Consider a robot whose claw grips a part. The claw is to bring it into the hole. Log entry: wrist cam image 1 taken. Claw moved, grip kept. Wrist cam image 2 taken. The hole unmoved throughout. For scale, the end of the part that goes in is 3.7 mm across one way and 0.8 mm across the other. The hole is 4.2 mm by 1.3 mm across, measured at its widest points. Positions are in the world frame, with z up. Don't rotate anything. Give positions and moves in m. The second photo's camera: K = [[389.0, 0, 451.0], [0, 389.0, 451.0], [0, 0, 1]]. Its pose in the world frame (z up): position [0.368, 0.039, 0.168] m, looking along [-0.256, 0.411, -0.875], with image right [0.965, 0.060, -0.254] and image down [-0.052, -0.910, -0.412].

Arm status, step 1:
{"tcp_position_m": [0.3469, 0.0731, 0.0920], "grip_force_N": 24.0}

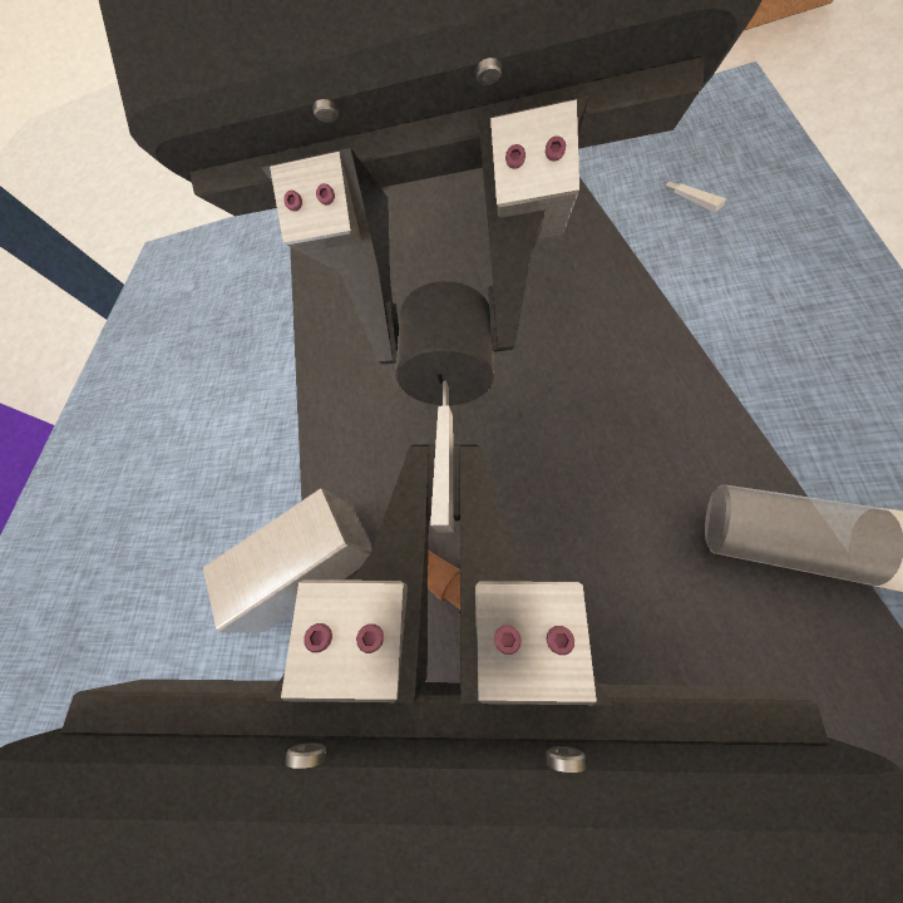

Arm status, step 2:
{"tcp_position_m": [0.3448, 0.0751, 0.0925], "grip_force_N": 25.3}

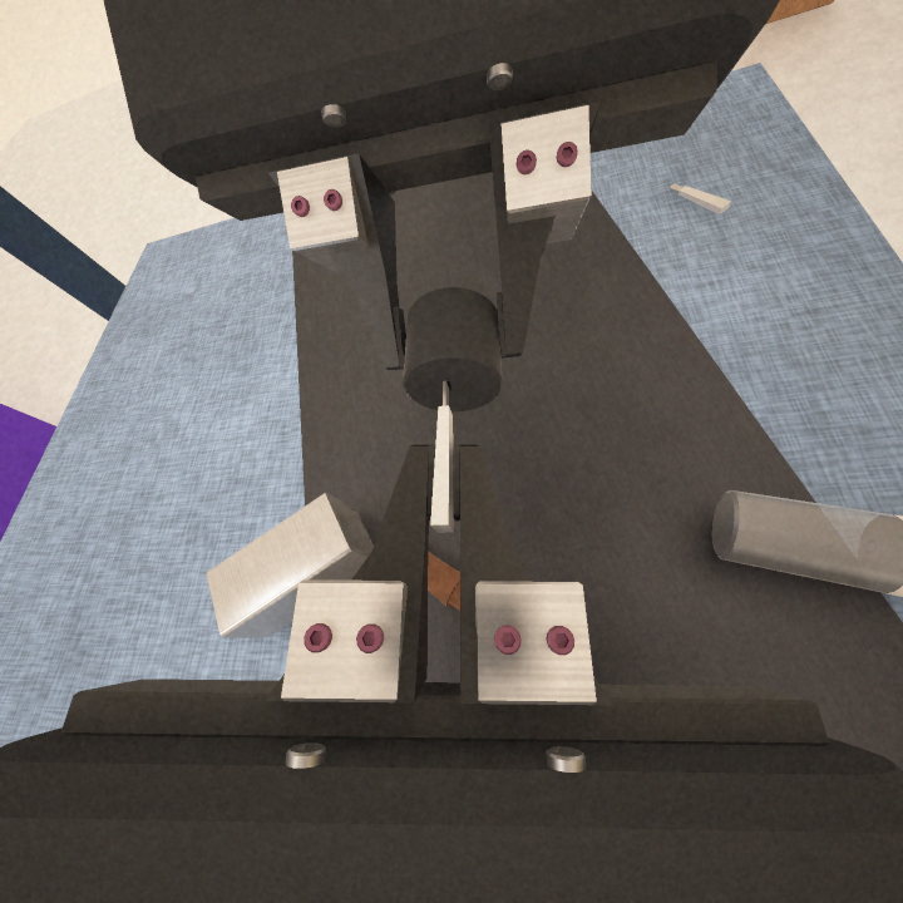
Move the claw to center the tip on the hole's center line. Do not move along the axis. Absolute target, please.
[0.3440, 0.0751, 0.0875]
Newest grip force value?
25.3 N
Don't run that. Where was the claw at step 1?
[0.3469, 0.0731, 0.0920]
